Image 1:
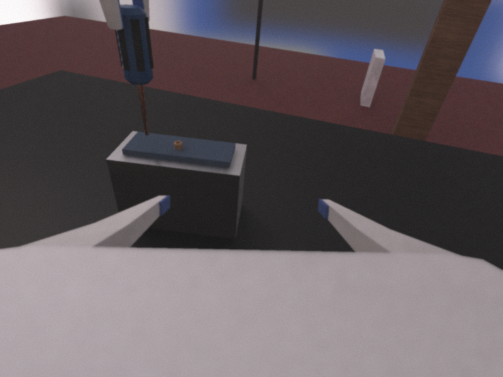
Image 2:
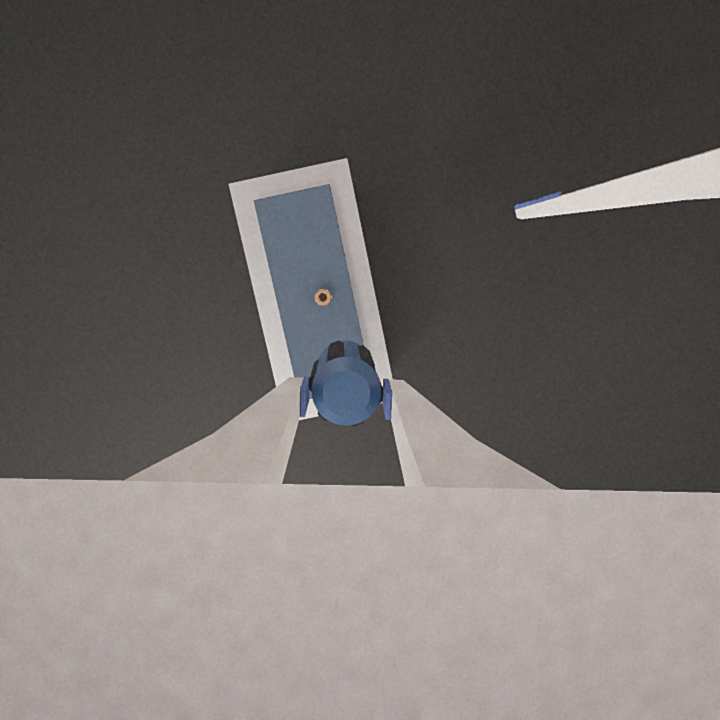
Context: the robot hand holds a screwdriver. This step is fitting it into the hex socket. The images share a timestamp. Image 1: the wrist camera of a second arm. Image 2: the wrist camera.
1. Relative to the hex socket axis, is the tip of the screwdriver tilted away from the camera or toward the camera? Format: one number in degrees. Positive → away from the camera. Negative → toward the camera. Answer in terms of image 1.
1
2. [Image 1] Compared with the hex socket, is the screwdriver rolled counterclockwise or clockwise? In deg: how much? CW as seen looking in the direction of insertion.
Hard to tell from this view: probably between 12° clockwise and 18° counterclockwise. I'd look again from closer, or from another side.
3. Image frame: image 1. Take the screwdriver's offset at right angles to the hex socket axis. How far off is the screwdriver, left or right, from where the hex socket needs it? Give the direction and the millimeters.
22.0 mm left
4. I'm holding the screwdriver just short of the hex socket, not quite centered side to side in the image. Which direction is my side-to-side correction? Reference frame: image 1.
Rightward.
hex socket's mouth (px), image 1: (178, 142)
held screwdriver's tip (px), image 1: (147, 134)
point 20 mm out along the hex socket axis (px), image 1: (176, 118)
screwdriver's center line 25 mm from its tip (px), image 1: (142, 102)
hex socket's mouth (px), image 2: (322, 297)
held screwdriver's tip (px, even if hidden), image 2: (344, 351)
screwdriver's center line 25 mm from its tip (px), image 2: (344, 360)
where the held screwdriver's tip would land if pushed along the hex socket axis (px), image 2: (344, 349)
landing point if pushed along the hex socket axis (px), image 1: (148, 141)
